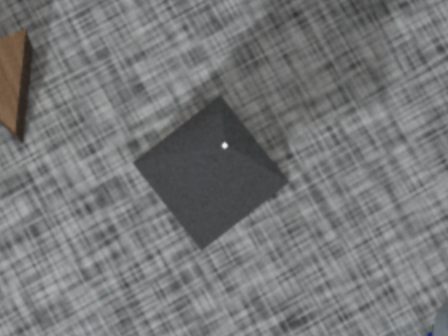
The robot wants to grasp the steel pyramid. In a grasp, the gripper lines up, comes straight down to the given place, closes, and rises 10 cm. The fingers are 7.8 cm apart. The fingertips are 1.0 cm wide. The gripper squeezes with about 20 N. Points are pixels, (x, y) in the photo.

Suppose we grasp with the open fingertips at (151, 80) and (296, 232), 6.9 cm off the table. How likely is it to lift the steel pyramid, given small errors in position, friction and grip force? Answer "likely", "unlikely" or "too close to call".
likely
